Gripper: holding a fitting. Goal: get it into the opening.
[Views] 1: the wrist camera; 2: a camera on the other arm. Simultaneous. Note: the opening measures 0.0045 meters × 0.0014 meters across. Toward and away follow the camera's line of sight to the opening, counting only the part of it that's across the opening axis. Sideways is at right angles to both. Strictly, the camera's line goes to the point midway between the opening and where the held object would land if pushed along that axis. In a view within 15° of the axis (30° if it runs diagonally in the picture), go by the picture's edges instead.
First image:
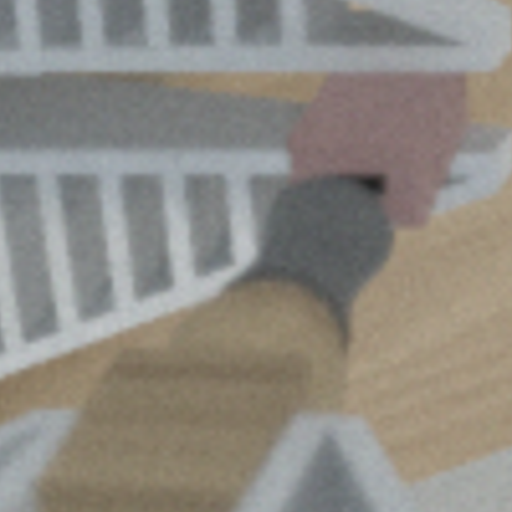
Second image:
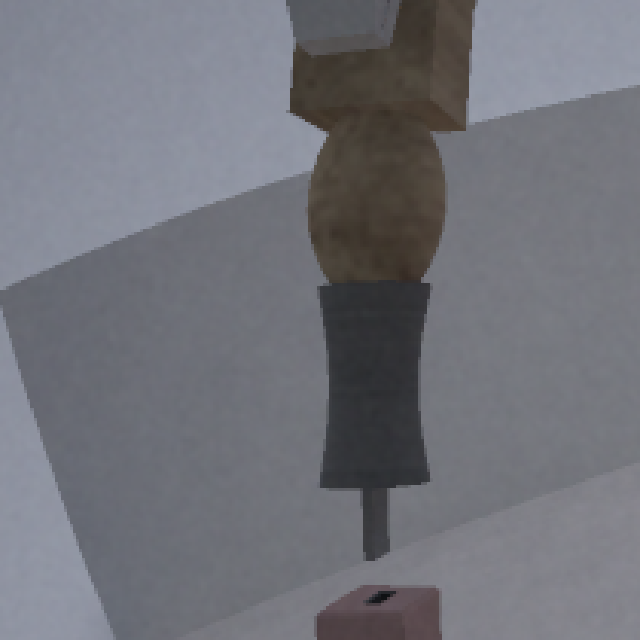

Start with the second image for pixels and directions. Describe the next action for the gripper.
It's lined up and straight, so guide it straight in.

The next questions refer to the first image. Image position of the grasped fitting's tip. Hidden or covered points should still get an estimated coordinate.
[345, 201]

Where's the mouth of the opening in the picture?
[355, 185]

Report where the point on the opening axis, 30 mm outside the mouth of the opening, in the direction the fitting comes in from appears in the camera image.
[257, 374]

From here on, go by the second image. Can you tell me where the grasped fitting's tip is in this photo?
[377, 556]

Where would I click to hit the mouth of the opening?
[379, 597]

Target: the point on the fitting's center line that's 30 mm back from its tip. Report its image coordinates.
[378, 175]

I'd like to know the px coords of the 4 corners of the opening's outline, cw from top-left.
[362, 603], [380, 592], [395, 592], [379, 603]

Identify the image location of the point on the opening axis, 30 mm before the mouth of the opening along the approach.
[379, 217]

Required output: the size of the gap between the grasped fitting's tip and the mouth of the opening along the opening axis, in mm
3 mm

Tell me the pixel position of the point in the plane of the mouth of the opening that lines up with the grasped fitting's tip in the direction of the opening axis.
[378, 597]

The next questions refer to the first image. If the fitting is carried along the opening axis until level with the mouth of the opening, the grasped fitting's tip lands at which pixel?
[355, 184]

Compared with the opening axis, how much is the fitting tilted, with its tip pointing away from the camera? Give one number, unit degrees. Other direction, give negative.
0

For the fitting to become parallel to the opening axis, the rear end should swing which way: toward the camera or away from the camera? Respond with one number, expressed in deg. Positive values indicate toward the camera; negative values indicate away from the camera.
0
